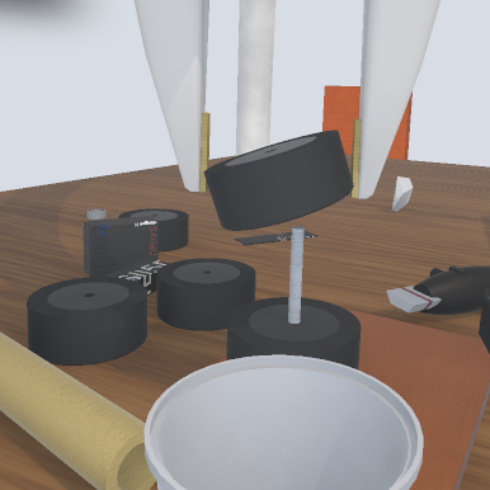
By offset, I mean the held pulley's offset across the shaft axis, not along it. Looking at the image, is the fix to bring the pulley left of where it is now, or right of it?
The fix is to bring it right.

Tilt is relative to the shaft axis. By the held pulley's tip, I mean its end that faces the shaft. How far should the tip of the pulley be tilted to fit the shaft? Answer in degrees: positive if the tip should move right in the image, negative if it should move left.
-19°
